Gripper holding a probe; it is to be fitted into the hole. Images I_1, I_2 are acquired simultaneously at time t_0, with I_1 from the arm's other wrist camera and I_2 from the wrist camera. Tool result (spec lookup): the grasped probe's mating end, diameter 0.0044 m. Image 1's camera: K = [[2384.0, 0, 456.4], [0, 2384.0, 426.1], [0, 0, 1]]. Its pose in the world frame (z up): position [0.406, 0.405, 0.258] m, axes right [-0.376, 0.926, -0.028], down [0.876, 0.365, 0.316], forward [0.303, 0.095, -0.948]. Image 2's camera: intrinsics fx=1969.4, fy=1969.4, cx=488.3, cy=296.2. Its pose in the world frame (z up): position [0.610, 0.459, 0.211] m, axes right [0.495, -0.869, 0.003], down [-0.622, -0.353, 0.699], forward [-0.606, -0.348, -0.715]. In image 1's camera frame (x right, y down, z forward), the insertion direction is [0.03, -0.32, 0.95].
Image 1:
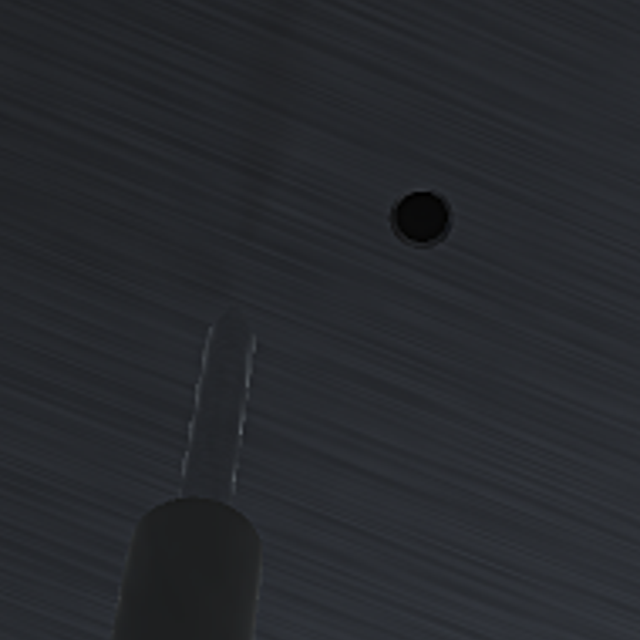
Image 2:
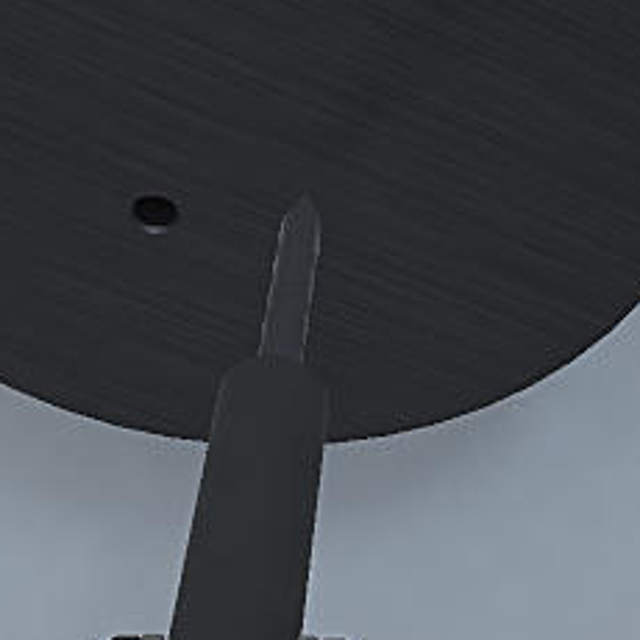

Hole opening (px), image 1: (421, 218)
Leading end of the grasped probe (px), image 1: (236, 306)
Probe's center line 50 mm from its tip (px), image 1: (185, 619)
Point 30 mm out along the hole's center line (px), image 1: (406, 303)
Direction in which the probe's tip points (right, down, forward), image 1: [0.00, -0.52, 0.85]
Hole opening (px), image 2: (154, 214)
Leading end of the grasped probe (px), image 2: (306, 197)
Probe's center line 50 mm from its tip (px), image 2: (264, 456)
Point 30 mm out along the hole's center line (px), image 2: (121, 404)
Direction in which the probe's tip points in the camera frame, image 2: [0.00, -0.52, 0.85]
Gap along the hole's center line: 3.1 mm
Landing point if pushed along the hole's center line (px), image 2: (307, 179)
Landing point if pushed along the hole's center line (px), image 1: (239, 297)
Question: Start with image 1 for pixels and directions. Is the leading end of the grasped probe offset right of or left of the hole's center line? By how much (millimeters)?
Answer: Left, 14.1 mm
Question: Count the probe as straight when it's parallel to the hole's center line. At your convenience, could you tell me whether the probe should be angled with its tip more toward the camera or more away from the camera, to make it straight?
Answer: Away
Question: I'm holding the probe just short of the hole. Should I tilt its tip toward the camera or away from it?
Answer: Away from the camera.
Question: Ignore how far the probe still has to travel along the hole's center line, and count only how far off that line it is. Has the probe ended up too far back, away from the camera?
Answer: Yes
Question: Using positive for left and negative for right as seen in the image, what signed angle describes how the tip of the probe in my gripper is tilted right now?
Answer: 6°
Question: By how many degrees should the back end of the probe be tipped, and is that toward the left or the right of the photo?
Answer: 6°, toward the left.
